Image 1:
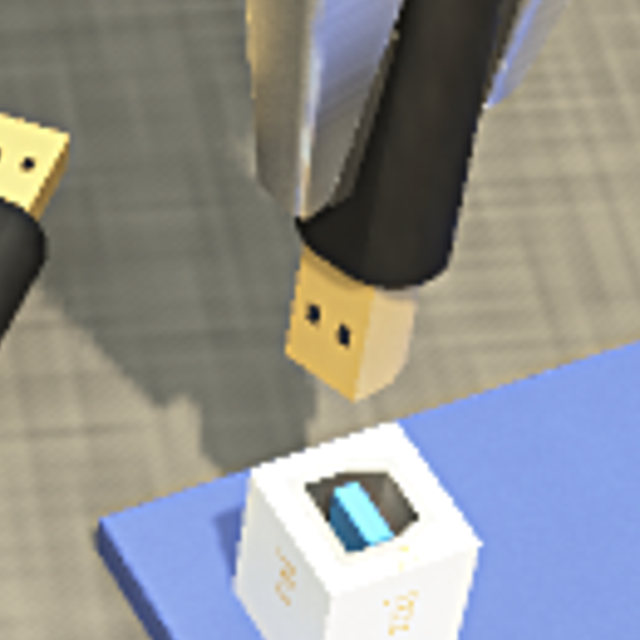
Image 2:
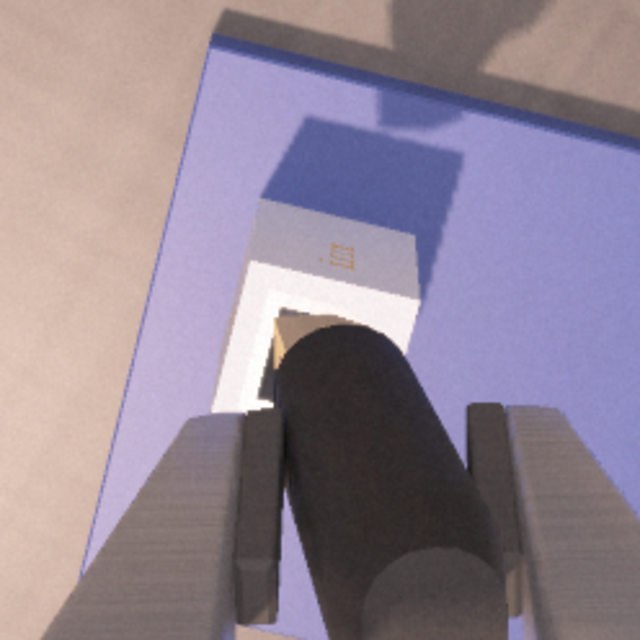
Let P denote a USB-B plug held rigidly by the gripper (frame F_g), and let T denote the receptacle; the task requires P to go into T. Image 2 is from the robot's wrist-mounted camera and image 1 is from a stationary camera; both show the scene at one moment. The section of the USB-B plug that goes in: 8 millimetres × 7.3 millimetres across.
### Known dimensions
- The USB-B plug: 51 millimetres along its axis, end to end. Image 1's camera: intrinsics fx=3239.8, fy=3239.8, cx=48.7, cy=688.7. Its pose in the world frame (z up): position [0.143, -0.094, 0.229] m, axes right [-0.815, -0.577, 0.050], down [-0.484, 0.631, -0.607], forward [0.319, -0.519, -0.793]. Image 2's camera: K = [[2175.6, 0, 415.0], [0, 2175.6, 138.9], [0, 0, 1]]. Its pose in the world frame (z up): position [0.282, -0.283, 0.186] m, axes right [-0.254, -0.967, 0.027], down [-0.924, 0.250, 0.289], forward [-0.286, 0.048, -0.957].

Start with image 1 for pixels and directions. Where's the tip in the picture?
[349, 364]
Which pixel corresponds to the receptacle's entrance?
[364, 506]
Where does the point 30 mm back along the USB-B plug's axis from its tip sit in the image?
[406, 52]
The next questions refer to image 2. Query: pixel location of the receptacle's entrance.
[313, 363]
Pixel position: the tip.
[323, 364]
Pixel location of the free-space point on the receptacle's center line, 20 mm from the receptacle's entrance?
[308, 469]
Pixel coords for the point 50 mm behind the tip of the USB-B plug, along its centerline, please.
[431, 630]
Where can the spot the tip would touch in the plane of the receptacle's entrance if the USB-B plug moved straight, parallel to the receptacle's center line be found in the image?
[325, 304]
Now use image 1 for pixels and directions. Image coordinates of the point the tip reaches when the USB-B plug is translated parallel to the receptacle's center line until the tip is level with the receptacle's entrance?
[331, 465]
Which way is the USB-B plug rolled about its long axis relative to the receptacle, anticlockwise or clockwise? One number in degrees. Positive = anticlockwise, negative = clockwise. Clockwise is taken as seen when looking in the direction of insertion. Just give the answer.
16
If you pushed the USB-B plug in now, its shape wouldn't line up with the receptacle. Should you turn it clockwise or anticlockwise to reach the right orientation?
Turn it clockwise.
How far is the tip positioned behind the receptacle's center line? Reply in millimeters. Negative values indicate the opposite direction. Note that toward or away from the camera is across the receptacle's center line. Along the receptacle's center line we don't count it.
4.0
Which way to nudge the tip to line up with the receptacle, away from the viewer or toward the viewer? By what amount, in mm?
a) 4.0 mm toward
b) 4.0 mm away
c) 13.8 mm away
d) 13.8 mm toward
a
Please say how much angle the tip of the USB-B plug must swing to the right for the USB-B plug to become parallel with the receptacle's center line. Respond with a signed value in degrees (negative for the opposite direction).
0
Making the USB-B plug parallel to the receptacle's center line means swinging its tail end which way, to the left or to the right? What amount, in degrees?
0°
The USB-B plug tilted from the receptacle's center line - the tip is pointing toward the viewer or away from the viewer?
Toward
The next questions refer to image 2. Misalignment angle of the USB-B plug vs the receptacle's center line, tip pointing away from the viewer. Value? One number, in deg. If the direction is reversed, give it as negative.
6
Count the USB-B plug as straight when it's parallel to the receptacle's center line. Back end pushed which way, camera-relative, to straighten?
Away from the camera.
